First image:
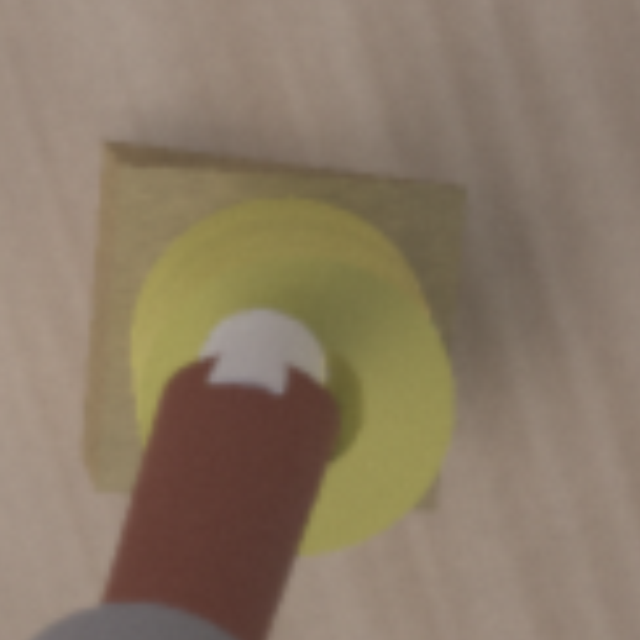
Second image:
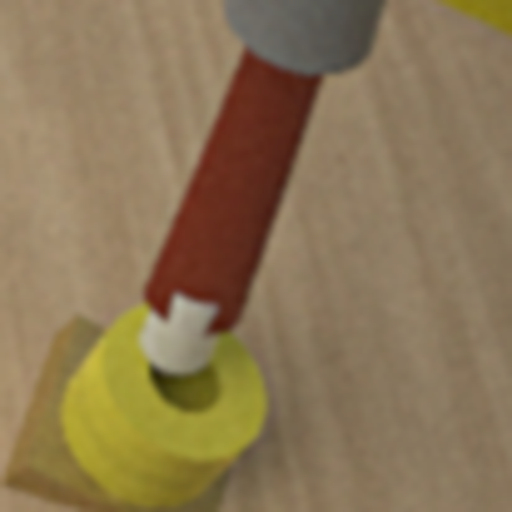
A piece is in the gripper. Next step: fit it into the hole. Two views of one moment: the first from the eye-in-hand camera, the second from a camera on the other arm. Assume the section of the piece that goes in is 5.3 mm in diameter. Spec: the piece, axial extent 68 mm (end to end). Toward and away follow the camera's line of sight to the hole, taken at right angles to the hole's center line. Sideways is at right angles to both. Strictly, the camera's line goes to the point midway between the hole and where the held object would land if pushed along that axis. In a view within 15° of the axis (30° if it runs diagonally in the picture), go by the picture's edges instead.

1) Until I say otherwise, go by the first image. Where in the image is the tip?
(263, 368)

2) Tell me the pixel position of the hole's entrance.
(296, 407)

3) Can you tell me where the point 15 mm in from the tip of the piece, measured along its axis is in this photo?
(216, 519)

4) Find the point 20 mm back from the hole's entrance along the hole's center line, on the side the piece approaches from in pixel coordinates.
(351, 635)

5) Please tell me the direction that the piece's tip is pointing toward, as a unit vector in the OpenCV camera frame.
[0.19, -0.15, 0.97]

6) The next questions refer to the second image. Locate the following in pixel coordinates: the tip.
(175, 346)

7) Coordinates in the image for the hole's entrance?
(185, 379)

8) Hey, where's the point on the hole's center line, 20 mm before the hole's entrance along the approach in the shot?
(317, 216)

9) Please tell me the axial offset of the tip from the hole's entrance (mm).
1

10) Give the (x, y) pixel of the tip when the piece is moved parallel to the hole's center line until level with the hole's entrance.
(171, 351)

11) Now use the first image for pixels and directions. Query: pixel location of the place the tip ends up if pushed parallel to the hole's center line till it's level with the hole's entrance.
(262, 362)

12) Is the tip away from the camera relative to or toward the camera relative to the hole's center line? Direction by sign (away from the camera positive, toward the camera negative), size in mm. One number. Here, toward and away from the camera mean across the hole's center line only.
-2

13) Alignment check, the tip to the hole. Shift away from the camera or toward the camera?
away

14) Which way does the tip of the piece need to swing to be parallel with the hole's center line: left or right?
left

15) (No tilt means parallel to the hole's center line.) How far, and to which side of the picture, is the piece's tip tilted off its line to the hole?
11° to the right

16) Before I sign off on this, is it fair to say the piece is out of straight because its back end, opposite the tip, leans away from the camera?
No

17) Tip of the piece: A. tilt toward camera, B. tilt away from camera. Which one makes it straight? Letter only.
A

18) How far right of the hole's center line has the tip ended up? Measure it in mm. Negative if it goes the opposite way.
-1
